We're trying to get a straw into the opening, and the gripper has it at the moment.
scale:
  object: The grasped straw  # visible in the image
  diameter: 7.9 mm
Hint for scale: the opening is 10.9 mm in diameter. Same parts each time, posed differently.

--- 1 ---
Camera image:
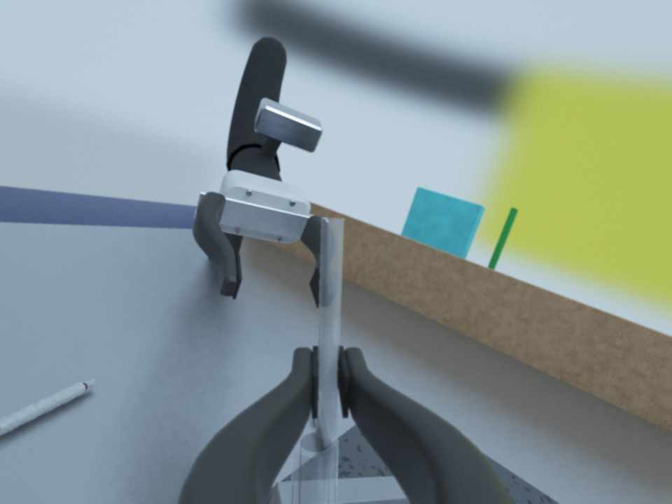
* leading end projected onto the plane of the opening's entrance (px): (326, 433)
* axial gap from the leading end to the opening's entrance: 0.0 cm

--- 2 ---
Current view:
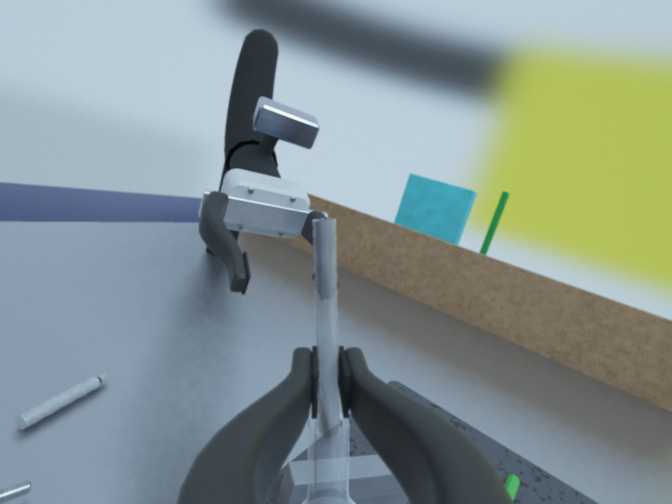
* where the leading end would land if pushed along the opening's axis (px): (329, 434)
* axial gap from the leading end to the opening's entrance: 0.2 cm
